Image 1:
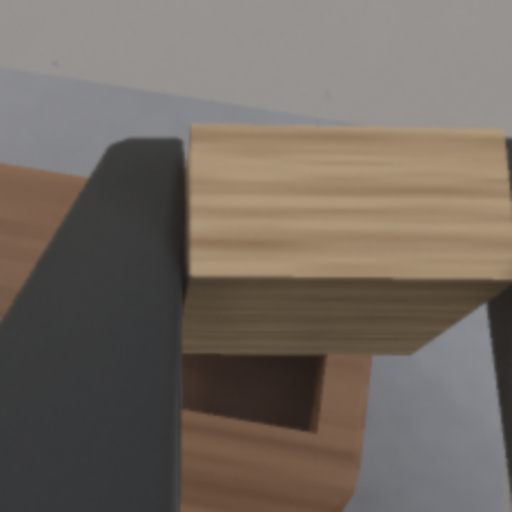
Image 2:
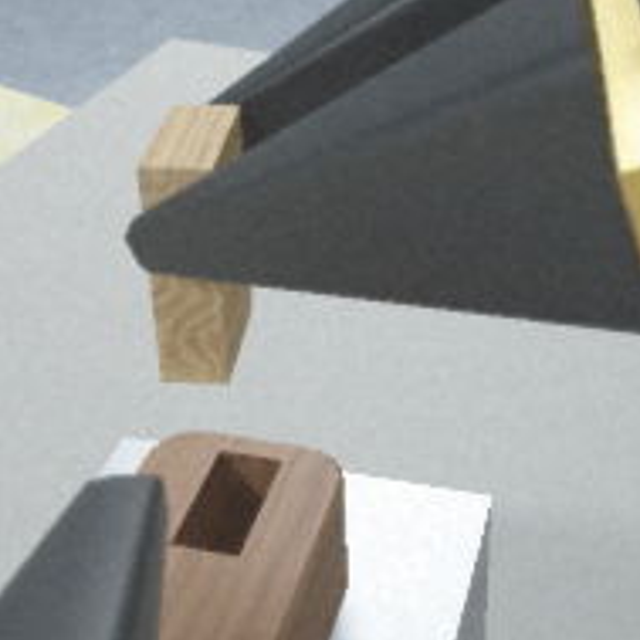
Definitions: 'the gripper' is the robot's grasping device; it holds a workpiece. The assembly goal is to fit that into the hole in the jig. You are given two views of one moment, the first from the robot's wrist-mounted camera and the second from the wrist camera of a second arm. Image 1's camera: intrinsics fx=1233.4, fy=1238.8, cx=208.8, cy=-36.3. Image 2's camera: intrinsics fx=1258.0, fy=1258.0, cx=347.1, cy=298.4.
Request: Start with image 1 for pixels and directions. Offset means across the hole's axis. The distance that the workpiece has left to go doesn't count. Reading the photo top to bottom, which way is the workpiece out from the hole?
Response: Toward the top
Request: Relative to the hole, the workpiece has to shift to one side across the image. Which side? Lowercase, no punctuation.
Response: left
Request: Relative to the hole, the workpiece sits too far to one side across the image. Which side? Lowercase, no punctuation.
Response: right
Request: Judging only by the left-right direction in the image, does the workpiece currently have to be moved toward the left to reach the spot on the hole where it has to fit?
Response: Yes
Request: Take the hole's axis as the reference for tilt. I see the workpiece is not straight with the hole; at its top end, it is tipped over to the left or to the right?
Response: It is tipped to the right.
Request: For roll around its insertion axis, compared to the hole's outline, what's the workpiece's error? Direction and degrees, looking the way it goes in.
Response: Counterclockwise 10°
